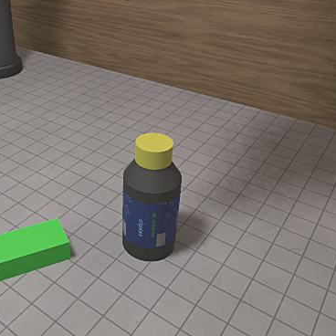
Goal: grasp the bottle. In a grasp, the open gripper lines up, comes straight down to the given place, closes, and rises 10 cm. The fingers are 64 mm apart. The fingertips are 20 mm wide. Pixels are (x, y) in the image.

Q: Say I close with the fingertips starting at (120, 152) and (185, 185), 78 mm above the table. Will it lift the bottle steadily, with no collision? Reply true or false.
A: true
